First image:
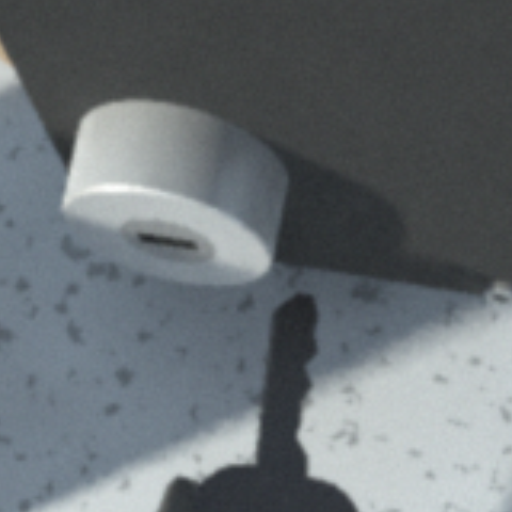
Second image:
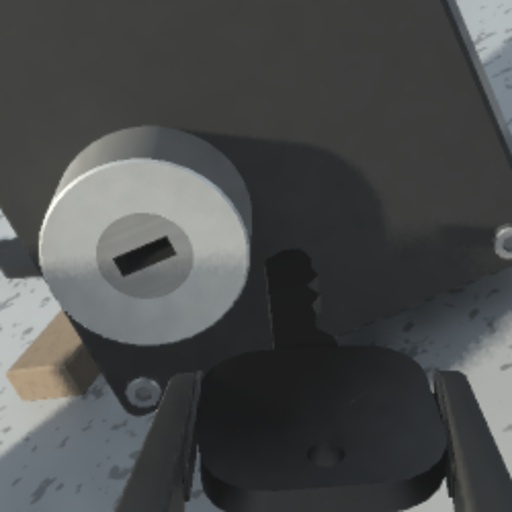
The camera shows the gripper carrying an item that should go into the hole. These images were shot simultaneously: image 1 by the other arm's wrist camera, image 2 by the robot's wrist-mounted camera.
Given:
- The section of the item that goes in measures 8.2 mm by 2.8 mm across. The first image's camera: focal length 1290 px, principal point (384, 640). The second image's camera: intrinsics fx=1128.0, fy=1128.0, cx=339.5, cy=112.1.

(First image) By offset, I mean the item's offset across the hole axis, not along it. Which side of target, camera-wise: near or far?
Far.

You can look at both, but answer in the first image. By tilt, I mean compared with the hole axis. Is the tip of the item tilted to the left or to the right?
The tip is tilted to the left.

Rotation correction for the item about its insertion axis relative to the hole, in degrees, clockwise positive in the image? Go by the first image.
-24

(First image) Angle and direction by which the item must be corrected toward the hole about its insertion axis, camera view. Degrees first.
24° counterclockwise

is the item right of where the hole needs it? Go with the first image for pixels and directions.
yes

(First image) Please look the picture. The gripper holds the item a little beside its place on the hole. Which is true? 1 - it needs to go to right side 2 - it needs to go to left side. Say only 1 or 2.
2
